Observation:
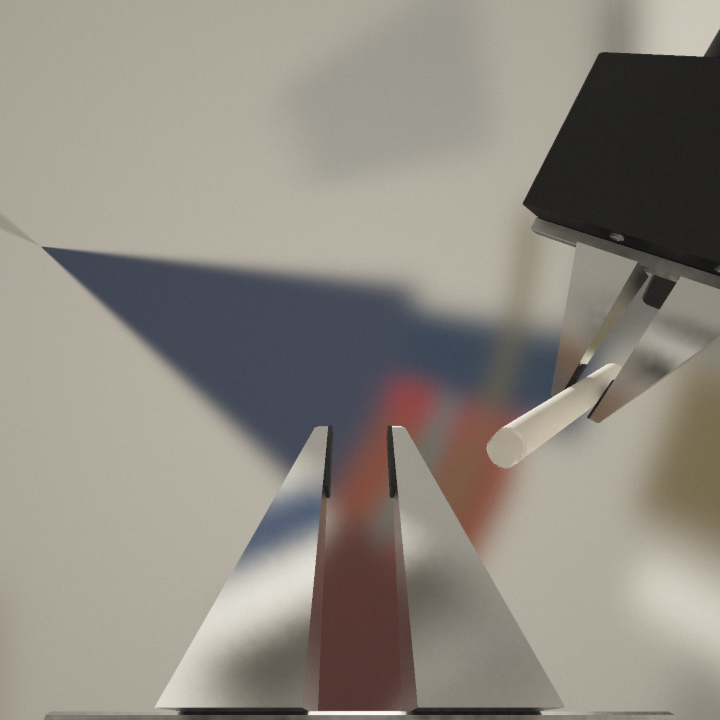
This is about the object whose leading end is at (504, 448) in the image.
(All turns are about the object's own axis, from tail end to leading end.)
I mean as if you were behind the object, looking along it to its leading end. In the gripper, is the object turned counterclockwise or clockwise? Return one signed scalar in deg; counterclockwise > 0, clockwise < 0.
12.8
